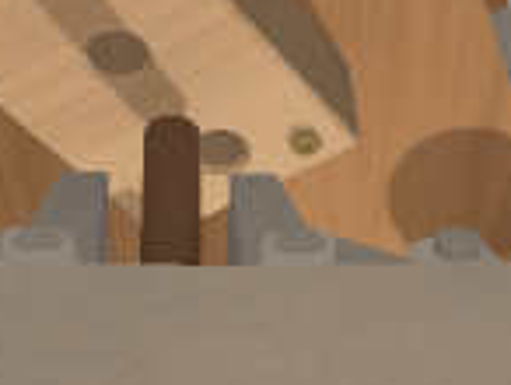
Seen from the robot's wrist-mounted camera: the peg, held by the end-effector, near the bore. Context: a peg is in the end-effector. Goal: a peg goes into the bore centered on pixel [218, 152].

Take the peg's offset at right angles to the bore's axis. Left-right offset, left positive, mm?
6.1 mm
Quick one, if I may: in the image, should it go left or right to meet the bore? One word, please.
right
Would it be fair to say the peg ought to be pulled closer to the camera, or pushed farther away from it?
pushed
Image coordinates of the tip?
(171, 134)
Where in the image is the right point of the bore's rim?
(245, 152)
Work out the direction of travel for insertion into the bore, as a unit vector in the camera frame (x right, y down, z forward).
[0.02, -0.67, 0.74]
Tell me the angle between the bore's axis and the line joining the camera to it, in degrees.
48
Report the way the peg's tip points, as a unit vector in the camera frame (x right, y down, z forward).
[0.02, -0.67, 0.74]
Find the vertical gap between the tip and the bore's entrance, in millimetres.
2.3
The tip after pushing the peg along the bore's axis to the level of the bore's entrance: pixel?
(172, 121)
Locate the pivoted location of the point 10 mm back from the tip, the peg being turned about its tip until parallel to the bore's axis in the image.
(171, 193)
